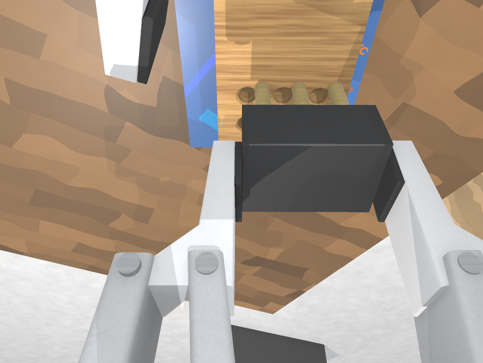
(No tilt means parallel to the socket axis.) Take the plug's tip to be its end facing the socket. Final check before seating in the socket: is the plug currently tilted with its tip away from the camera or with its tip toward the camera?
It is tilted with its tip 3° away from the camera.

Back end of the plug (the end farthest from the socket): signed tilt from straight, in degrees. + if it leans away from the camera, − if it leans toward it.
-3°

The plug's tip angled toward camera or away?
away

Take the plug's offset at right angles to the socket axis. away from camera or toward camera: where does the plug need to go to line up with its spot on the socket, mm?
away from camera, 3 mm

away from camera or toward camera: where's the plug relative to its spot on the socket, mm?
toward camera, 3 mm

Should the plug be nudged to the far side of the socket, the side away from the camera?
Yes

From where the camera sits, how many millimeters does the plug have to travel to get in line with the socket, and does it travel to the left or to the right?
6 mm, to the left

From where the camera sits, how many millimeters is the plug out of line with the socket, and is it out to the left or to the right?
6 mm, to the right

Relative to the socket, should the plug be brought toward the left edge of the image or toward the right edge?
It should be brought toward the left edge.
